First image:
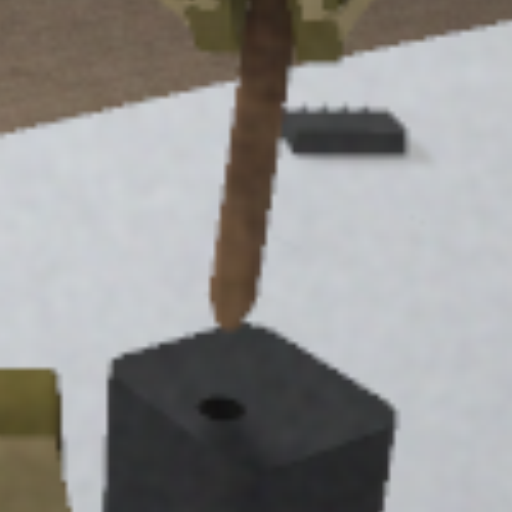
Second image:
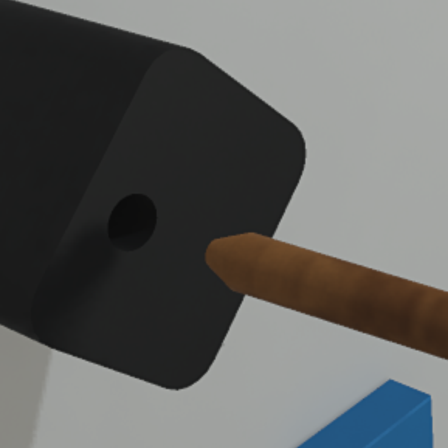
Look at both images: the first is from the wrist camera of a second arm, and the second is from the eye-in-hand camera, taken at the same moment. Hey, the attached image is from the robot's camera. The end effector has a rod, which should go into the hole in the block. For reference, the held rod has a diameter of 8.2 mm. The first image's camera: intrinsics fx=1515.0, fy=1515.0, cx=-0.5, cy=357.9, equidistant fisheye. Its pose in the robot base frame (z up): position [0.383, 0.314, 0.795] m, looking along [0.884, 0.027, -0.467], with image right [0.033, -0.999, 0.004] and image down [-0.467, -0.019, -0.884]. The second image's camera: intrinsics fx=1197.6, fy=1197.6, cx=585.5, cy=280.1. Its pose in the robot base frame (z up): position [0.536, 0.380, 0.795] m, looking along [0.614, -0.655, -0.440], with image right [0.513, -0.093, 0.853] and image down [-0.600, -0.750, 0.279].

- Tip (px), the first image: (228, 326)
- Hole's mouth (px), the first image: (221, 408)
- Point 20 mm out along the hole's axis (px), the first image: (230, 305)
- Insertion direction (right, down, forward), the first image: [0.00, 0.88, 0.47]
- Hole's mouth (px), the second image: (132, 222)
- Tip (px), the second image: (214, 252)
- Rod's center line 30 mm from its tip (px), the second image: (409, 313)
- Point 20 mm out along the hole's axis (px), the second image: (236, 261)
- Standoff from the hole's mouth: 16 mm
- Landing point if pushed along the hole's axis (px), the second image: (132, 222)
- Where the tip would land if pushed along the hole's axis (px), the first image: (221, 408)
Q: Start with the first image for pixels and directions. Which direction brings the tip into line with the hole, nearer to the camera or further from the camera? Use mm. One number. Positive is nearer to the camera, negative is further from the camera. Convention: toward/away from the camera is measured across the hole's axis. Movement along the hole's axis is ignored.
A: 0
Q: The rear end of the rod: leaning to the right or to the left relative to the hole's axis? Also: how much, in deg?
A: Right, 4°
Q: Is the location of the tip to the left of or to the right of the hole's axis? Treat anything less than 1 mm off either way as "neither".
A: neither
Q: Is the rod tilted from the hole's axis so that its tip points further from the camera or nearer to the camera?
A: Nearer
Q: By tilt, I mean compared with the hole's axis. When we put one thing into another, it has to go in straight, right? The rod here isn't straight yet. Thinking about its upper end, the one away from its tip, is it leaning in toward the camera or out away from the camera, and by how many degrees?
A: Out away from the camera, 8 degrees.
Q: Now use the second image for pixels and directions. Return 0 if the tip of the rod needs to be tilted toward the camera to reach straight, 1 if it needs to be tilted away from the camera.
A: 1
